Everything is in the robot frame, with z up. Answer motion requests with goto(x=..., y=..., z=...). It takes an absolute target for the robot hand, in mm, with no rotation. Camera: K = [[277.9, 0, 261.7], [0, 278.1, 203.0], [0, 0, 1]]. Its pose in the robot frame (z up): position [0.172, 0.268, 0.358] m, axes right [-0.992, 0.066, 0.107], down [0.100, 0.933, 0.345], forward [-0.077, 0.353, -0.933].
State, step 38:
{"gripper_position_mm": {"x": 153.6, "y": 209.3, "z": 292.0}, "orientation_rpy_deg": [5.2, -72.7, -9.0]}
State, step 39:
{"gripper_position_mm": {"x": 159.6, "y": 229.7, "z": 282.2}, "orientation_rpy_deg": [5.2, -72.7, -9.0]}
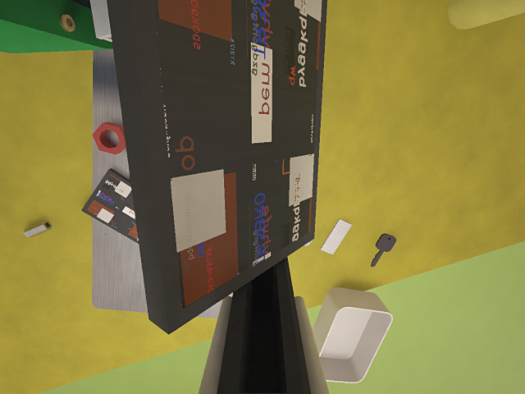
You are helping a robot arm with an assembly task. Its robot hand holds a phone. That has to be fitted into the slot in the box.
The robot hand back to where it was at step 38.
goto(x=153.6, y=209.3, z=292.0)
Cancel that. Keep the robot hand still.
goto(x=159.6, y=229.7, z=282.2)
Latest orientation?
[5.2, -72.7, -9.0]
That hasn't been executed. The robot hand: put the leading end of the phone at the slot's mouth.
goto(x=157.3, y=232.2, z=286.6)
